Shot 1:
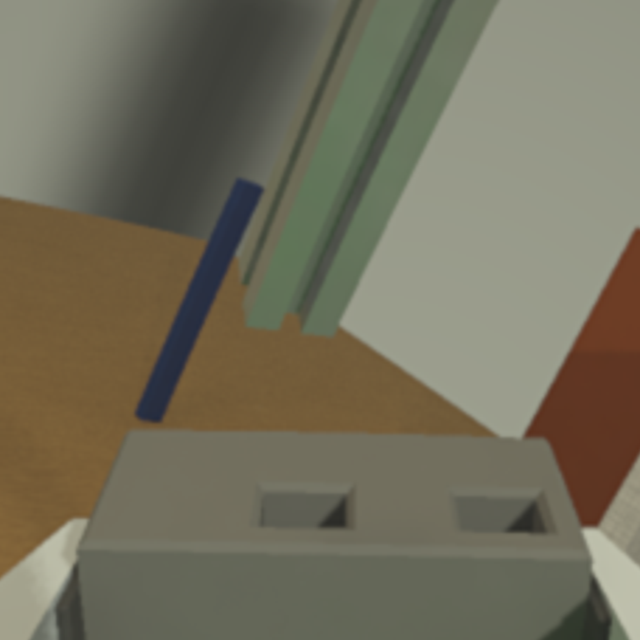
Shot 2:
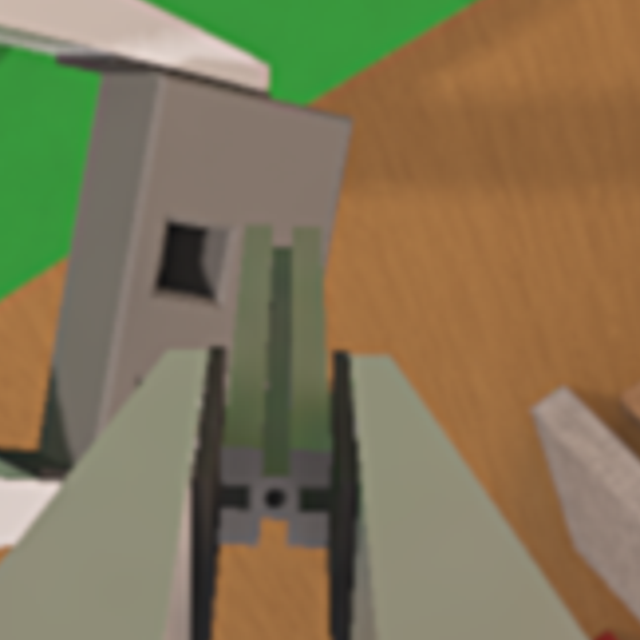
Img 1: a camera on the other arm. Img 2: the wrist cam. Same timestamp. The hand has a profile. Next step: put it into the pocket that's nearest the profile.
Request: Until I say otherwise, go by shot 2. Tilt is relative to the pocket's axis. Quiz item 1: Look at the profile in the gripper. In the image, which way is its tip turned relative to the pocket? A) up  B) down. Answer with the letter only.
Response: A
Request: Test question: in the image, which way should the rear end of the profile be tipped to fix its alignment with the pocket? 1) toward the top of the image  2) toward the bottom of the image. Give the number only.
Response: 1
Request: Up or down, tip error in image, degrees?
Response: Up 18°
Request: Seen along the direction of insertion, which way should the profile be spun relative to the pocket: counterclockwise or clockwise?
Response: It should be spun clockwise.
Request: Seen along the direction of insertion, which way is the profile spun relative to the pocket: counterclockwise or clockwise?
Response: It's spun counterclockwise.
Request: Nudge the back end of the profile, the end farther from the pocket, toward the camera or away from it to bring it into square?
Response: Away from it
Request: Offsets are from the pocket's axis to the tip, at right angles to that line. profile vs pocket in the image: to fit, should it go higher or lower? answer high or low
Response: low
